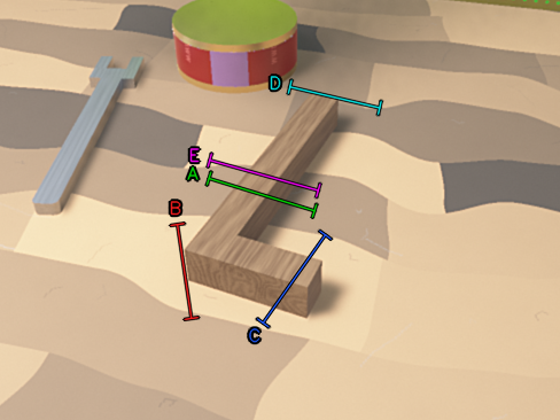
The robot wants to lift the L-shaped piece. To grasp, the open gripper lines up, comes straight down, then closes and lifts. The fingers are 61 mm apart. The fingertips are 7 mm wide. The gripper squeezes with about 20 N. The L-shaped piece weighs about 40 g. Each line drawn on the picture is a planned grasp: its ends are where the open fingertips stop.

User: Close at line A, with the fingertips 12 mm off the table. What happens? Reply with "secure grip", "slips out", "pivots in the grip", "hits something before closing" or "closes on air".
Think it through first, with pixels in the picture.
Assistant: Open fingertips: (209, 178) and (314, 210)
Way in: clear.
The fingers overlap it by 8 mm from their tips.
Width at the pads: 16 mm
Once gripped, the pads press on it head-on.
Weight: about 40 g
Center of mass: (273, 195), 8 mm horizontally from the middle of where it's gripped
The pads can hold that.
Answer: secure grip
